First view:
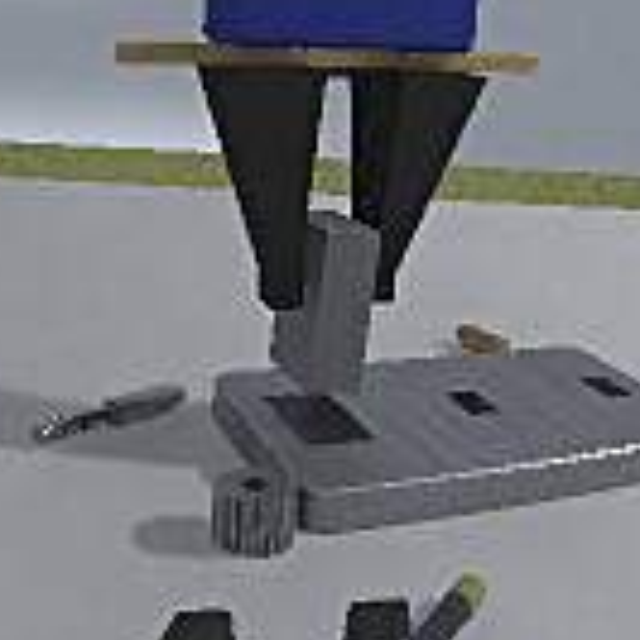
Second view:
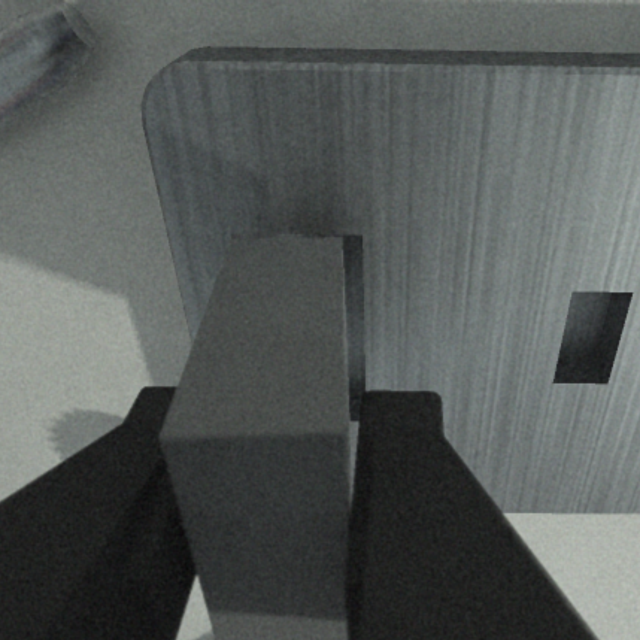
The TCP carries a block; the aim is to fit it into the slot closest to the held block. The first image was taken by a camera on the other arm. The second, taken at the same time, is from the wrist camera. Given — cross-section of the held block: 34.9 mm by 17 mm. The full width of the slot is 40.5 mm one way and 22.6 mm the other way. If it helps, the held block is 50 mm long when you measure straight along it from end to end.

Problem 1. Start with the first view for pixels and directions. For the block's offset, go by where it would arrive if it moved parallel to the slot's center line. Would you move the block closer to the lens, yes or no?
Yes
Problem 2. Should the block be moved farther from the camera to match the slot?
No
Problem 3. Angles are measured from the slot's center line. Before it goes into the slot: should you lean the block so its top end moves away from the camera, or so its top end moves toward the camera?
toward
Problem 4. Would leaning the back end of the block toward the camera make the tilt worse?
No
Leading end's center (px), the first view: (312, 376)
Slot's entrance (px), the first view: (317, 417)
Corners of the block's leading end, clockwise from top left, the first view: (268, 359), (317, 359), (359, 394), (307, 395)
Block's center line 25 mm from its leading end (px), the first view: (322, 300)
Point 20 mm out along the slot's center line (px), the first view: (321, 358)
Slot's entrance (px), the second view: (305, 337)
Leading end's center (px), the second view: (296, 338)
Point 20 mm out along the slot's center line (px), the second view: (293, 398)
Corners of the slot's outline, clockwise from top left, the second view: (230, 233), (362, 234), (366, 421), (260, 420)
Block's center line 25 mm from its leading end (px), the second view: (287, 424)
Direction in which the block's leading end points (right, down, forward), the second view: [-0.07, -0.62, 0.78]
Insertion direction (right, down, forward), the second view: [-0.01, -0.65, 0.76]
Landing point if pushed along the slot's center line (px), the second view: (303, 306)
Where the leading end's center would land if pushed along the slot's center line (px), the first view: (310, 409)
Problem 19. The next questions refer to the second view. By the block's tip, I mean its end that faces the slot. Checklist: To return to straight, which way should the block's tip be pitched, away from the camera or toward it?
The tip should be pitched 3° toward the camera.
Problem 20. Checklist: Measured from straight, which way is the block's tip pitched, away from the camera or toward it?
The tip is pitched 3° away from the camera.
